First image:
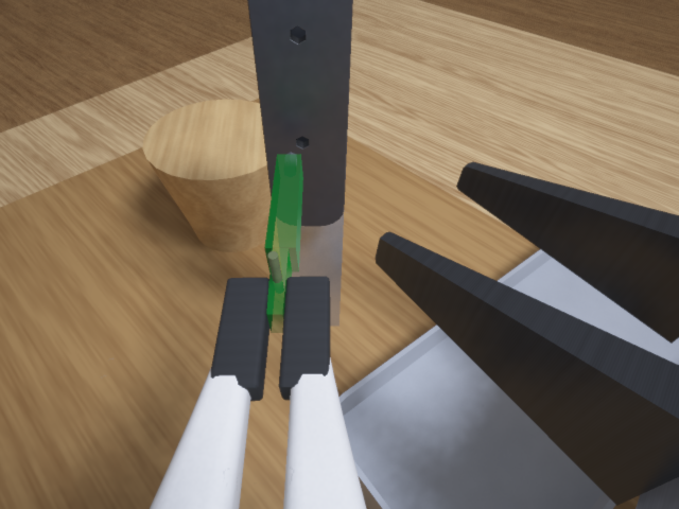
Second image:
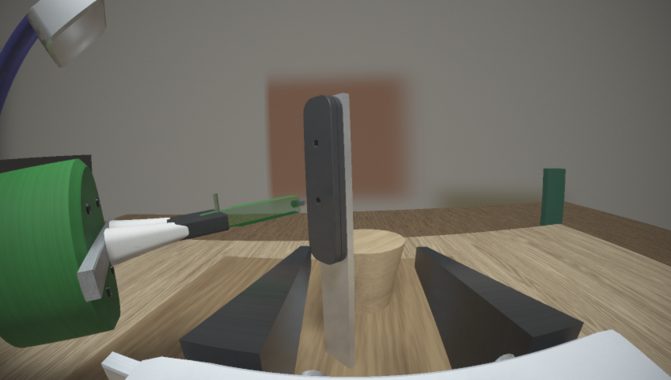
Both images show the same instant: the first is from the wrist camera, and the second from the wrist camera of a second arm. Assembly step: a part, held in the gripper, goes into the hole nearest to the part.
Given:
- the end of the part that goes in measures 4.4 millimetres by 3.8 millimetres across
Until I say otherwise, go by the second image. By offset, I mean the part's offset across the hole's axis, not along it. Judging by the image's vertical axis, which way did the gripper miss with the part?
Up
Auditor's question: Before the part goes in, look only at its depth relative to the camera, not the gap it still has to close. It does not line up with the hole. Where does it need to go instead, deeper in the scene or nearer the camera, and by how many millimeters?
Nearer the camera, 3 mm
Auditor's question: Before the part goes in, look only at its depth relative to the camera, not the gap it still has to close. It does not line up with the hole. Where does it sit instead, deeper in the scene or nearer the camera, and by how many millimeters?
Deeper in the scene, 3 mm
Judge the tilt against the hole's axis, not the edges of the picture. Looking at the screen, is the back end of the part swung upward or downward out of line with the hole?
downward
